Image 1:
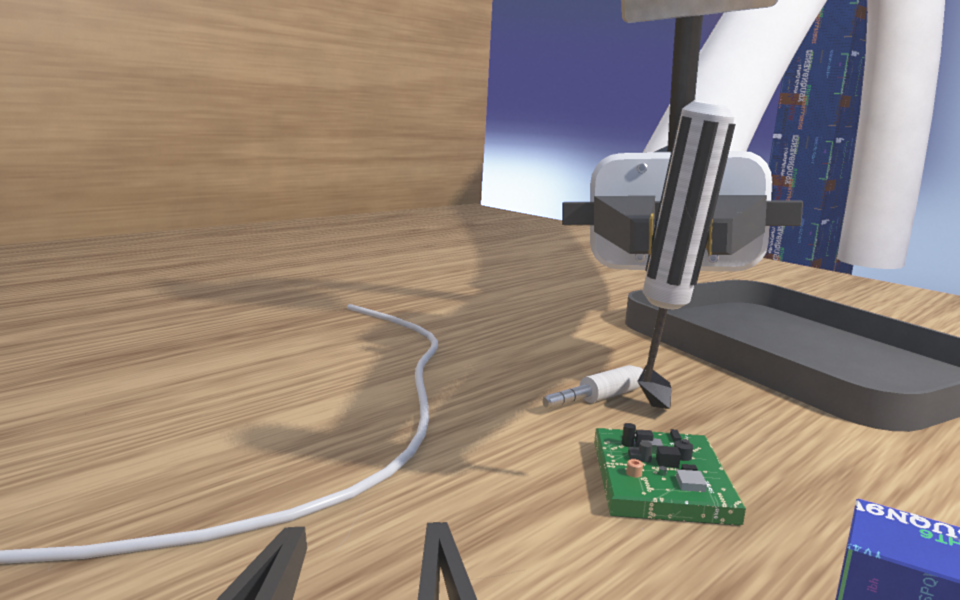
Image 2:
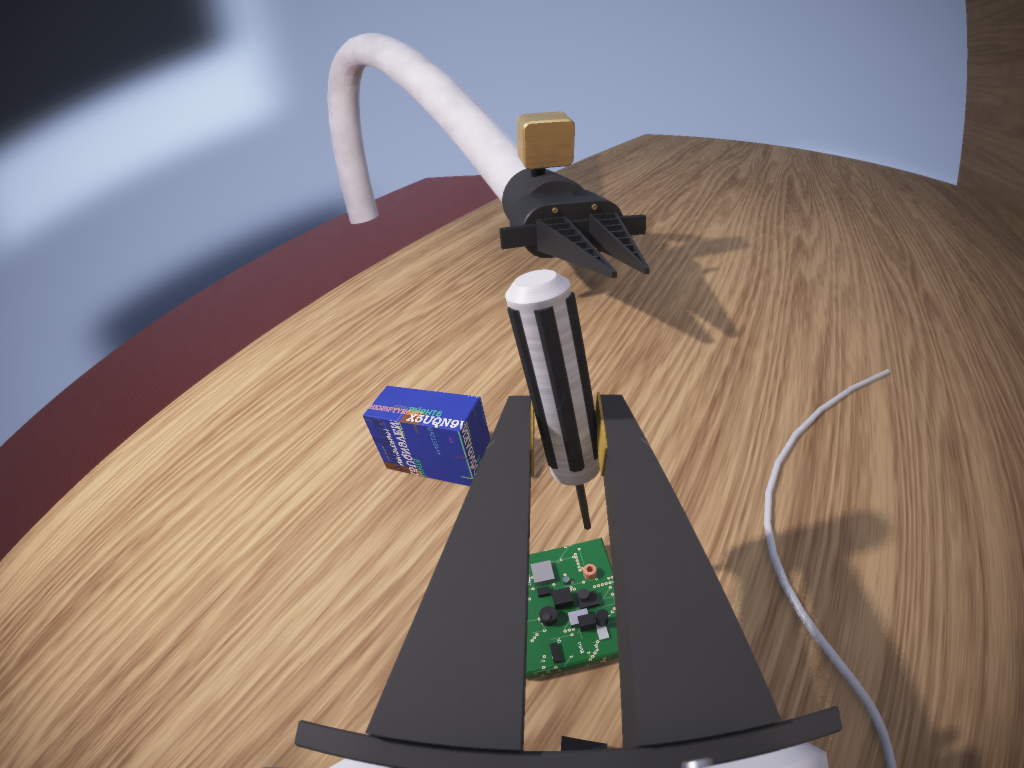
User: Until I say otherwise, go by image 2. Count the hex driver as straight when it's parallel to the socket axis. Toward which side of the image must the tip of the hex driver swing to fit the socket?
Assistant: Left

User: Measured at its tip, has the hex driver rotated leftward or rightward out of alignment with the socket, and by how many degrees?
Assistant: Rightward, 5.6°

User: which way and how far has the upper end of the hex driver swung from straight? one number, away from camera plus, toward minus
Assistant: +2.9°

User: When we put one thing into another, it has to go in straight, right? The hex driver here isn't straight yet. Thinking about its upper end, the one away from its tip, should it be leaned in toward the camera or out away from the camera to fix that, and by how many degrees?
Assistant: In toward the camera, 2.9 degrees.

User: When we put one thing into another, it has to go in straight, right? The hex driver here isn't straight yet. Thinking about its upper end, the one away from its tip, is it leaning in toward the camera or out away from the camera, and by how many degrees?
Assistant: Out away from the camera, 2.9 degrees.
